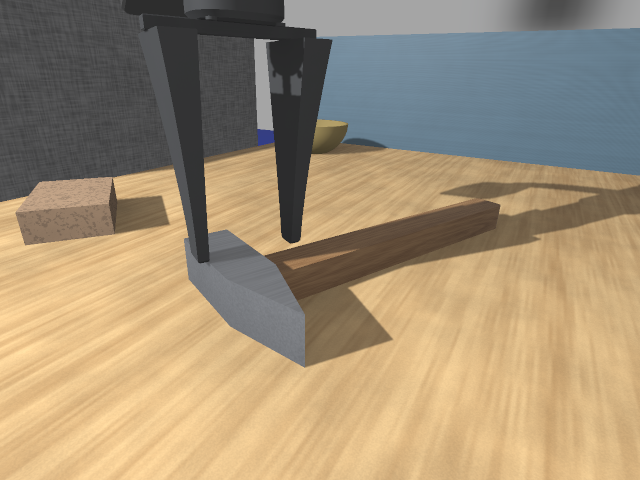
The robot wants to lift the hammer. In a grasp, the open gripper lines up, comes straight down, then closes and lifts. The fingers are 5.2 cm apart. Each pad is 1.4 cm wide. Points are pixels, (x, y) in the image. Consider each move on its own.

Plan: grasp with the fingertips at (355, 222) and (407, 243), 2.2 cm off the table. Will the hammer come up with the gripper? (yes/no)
no

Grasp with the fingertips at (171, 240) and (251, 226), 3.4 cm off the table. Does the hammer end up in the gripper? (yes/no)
no
